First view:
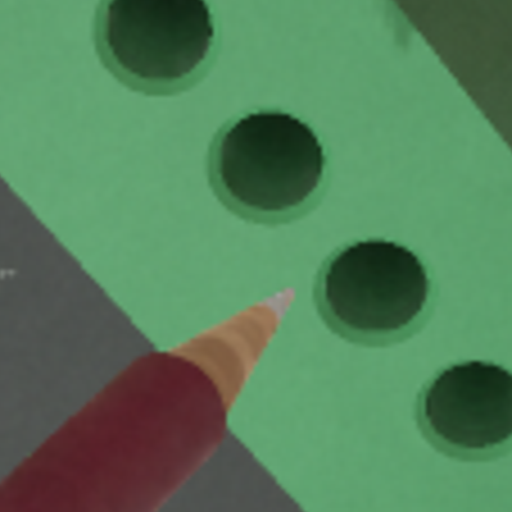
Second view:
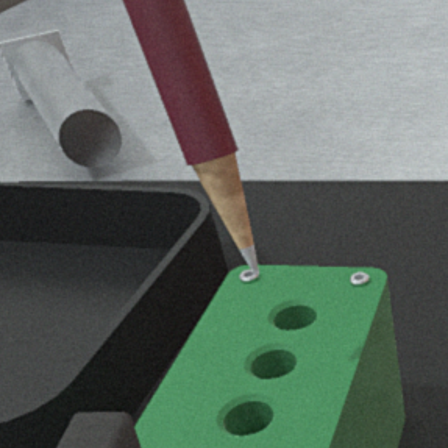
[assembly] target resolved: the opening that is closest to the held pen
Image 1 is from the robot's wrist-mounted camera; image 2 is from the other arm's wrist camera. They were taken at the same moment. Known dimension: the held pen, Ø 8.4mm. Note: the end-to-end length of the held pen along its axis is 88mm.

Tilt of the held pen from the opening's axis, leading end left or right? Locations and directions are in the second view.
Right

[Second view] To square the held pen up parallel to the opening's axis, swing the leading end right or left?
Left

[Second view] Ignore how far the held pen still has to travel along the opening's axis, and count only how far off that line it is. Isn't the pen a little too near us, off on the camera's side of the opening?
Yes

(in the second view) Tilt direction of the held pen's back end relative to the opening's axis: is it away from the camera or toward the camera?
Away

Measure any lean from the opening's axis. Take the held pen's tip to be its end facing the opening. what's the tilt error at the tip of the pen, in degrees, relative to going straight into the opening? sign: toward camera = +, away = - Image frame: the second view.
+18°

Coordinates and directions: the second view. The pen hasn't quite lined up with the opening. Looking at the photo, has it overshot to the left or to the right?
It has overshot to the right.

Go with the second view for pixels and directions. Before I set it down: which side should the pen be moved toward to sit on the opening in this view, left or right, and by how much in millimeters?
Left, 1 millimeter
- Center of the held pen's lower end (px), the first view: [290, 292]
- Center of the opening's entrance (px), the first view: [269, 166]
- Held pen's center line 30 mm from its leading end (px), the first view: [99, 477]
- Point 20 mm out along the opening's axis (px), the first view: [241, 276]
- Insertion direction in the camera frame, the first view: [0.20, -0.60, 0.78]
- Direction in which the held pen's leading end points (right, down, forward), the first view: [0.50, -0.51, 0.70]
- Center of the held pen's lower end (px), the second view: [256, 274]
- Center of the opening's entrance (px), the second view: [272, 360]
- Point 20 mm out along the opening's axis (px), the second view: [248, 271]
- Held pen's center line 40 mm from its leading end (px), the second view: [161, 20]
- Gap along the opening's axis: 21 mm
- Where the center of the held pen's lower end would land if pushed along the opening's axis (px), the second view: [282, 370]
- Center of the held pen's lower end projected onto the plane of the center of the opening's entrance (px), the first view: [315, 172]
